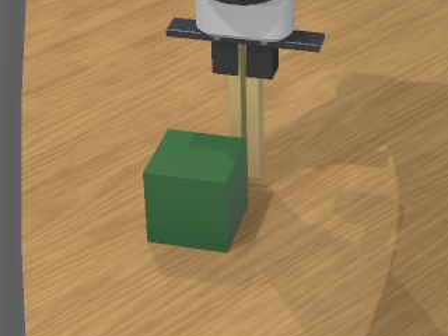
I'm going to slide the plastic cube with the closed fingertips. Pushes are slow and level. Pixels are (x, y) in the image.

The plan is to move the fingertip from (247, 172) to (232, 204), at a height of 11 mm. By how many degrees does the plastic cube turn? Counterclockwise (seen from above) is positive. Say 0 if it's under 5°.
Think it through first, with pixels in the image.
In the image, it goes mostly down.
The center of mass is at (197, 190). Projected to the push's height, it's at (198, 211).
The push's line passes right of the center of mass.
Pushing down, right of the center of mass, turns it clockwise.
Answer: -17
